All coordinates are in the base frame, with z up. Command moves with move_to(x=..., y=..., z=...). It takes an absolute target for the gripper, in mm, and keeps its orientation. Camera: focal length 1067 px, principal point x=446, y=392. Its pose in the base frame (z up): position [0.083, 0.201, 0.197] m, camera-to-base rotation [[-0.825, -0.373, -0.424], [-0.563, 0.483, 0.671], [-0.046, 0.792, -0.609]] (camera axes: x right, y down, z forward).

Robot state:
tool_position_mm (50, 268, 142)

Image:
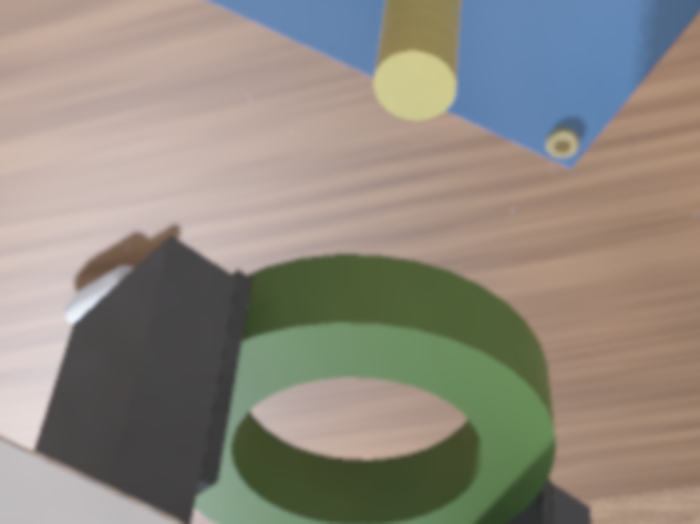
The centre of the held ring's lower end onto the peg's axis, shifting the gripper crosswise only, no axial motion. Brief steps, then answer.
Now at (50, 268, 142)
Move by (-2, -1, 0)
x: 50 - 2 = 48
y: 268 - 1 = 267
z: 142 + 0 = 142
=> move_to(x=48, y=267, z=142)

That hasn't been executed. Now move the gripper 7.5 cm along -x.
move_to(x=-25, y=268, z=142)
